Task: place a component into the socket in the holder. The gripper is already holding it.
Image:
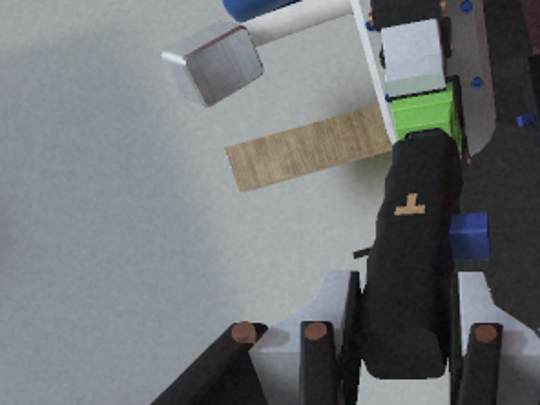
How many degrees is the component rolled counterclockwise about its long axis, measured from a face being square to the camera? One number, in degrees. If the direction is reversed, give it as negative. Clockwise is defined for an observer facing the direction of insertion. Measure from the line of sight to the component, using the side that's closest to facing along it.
16.3
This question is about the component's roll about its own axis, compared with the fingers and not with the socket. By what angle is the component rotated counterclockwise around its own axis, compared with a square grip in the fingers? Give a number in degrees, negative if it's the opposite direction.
10.0
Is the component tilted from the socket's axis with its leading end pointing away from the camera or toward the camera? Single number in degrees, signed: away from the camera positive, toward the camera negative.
-0.9
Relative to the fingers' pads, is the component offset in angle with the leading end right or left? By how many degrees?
right, 4.4 degrees
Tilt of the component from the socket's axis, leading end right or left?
right
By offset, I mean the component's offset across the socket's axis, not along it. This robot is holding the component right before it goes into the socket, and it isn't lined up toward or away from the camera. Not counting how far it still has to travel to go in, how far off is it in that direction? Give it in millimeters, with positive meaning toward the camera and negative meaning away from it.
+10 mm
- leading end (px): [430, 149]
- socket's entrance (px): [427, 148]
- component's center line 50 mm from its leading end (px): [415, 257]
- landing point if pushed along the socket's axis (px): [431, 123]
